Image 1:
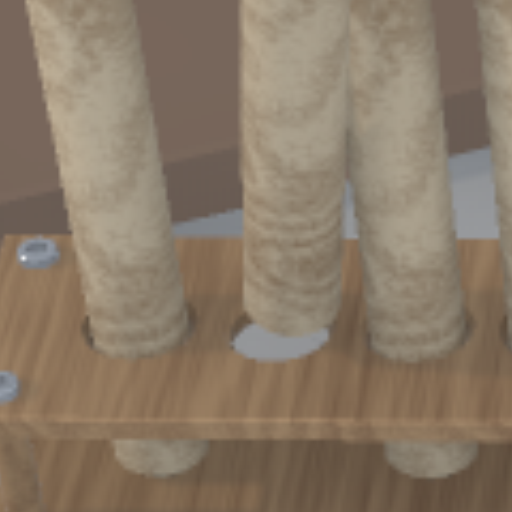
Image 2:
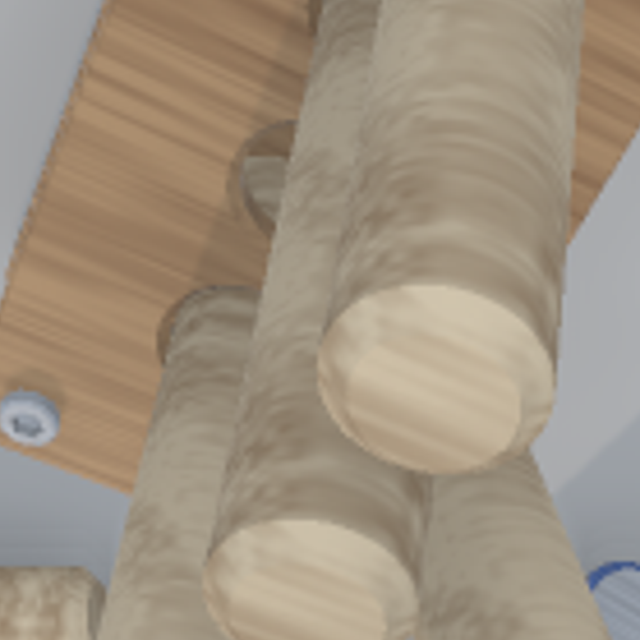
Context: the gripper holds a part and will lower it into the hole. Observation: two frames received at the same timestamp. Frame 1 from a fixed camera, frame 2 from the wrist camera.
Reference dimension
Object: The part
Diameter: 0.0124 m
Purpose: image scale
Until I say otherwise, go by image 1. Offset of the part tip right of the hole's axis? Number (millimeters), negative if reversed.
2.0
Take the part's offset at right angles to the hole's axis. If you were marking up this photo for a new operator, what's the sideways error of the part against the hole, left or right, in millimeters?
Right, 2.0 mm
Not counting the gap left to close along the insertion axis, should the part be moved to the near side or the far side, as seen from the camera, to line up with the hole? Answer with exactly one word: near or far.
far
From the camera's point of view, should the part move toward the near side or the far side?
Toward the far side.
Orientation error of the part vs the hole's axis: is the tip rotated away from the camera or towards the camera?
Away
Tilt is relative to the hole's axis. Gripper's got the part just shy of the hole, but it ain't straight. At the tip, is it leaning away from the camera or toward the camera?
Away
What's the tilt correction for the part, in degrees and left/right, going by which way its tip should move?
5° right
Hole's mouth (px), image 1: (279, 325)
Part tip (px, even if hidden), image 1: (292, 304)
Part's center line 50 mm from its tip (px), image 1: (295, 59)
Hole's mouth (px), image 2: (319, 200)
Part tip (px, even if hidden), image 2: (350, 228)
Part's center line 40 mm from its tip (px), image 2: (481, 564)
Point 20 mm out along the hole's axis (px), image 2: (288, 358)
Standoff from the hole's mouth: 5.2 mm
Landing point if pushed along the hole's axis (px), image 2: (357, 189)
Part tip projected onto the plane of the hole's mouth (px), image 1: (296, 336)
